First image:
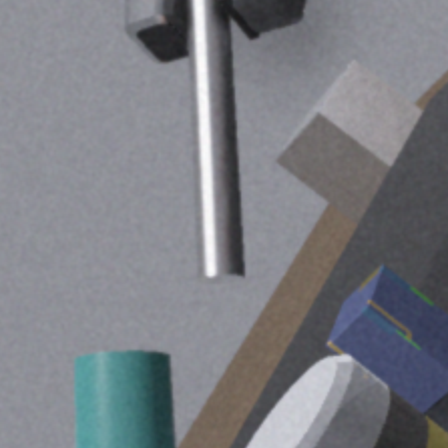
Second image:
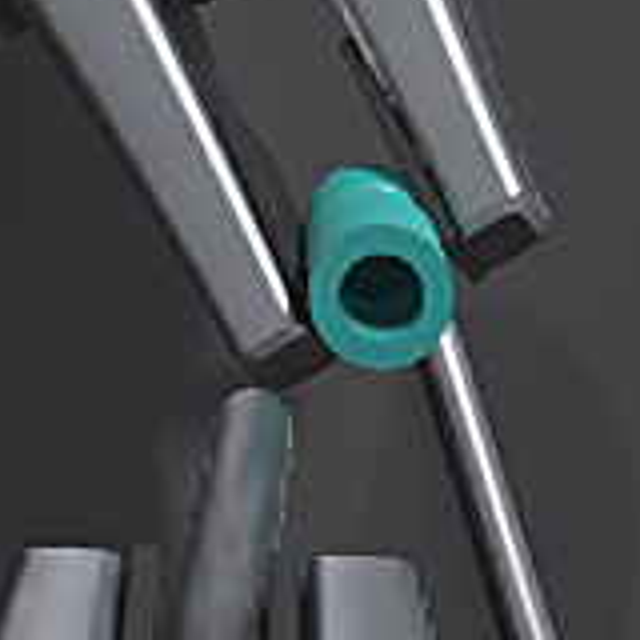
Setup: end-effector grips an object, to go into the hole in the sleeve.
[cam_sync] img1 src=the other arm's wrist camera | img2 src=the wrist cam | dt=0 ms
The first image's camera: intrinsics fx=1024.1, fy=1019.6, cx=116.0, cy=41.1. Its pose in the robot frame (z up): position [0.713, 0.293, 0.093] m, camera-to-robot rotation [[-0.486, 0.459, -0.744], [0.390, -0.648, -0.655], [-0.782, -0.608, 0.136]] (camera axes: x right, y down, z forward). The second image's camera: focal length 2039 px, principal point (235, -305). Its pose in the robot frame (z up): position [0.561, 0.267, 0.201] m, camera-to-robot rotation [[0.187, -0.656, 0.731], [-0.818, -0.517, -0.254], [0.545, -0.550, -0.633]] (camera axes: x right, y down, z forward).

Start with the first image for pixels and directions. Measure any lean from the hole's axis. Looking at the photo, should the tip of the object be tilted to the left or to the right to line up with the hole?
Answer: To the right.

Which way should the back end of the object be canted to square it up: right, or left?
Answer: It should be canted left.

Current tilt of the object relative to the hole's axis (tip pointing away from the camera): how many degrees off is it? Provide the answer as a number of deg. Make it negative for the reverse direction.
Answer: 1.7

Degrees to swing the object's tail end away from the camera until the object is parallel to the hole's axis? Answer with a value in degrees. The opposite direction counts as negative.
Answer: 1.7

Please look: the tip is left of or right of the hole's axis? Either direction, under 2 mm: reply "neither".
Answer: right

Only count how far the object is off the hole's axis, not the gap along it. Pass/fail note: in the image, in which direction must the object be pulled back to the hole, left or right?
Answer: Left

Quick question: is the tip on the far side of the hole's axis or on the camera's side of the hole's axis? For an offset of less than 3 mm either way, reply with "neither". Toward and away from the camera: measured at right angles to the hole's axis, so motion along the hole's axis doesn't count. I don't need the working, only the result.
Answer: neither
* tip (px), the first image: (221, 279)
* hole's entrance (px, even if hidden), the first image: (122, 358)
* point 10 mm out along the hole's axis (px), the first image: (118, 268)
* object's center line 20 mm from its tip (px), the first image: (213, 115)
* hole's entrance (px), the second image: (381, 296)
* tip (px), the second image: (252, 428)
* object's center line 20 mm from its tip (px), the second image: (234, 536)
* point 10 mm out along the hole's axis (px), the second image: (389, 335)
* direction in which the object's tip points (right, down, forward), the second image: [0.06, 0.04, 1.00]
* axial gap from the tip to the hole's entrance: 8.4 mm
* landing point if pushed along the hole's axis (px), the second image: (254, 391)
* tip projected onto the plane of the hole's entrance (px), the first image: (227, 354)
